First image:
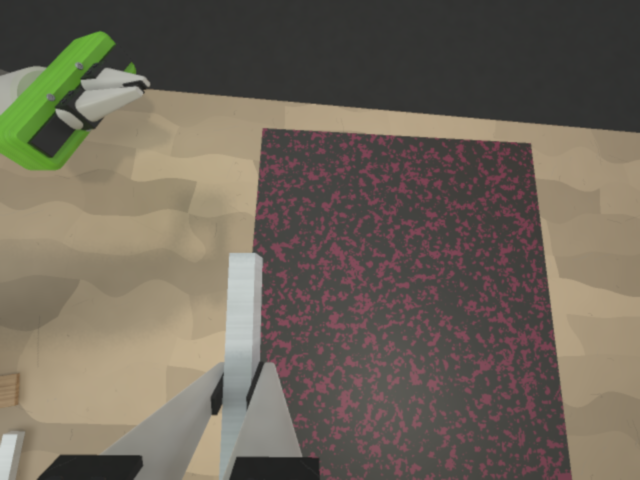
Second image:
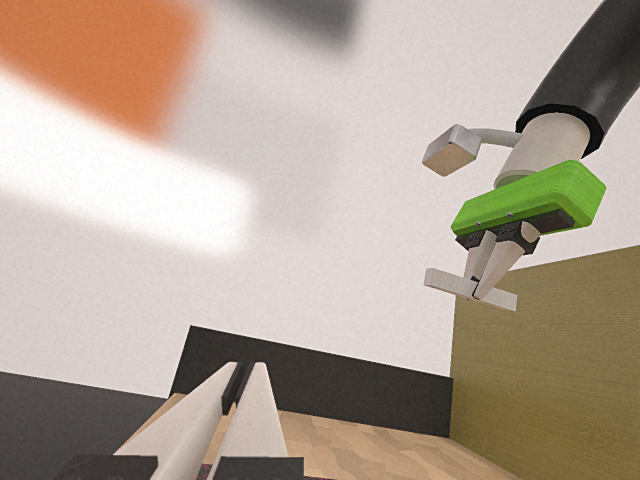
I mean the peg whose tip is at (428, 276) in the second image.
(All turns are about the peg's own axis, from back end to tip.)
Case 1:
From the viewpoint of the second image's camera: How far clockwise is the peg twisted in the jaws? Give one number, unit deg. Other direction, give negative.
0

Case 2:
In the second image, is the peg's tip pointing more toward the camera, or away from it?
Toward
